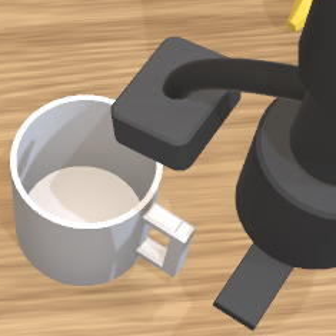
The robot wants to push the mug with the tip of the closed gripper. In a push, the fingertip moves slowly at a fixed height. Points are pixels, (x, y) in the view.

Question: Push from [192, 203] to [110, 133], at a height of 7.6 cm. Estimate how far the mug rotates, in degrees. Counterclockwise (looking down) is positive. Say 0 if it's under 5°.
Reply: 35
